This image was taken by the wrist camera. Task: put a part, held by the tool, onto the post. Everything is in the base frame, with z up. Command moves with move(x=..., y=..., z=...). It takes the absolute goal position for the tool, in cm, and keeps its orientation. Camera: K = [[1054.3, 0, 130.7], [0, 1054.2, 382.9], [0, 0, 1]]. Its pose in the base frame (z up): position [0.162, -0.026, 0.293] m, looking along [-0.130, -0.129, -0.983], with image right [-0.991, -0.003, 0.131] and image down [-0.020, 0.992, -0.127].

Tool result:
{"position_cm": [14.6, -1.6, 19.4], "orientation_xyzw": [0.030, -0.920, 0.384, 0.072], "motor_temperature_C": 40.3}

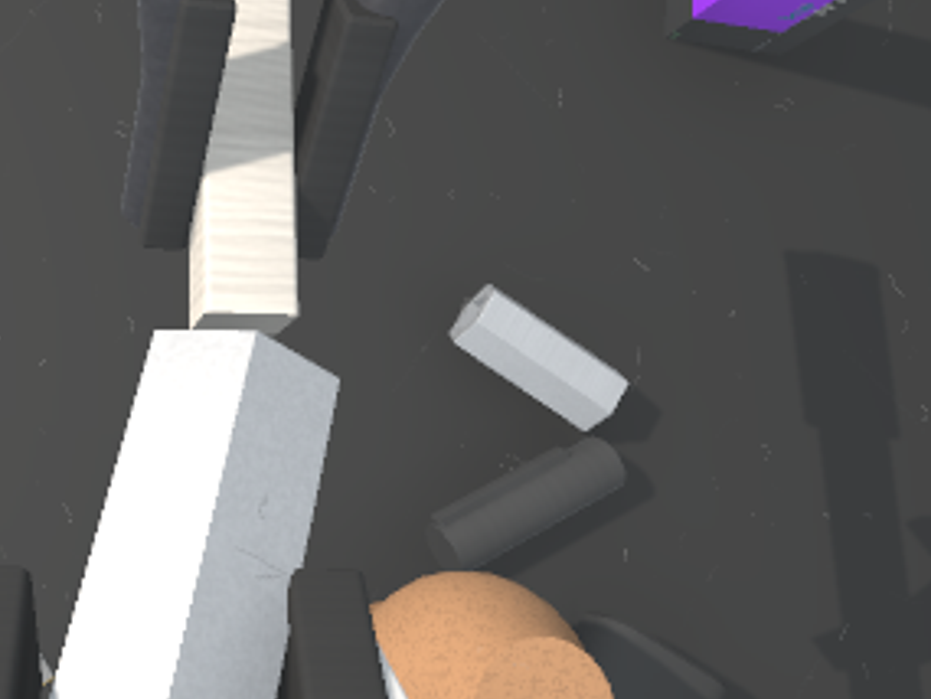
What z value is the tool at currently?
19.4
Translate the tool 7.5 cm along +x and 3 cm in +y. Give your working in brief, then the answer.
Now at [14.6, -1.6, 19.4]
Move by [7.5, 3.0, 0.0]
x: 14.6 + 7.5 = 22.1
y: -1.6 + 3.0 = 1.4
z: 19.4 + 0.0 = 19.4
Final answer: move(x=22.1, y=1.4, z=19.4)
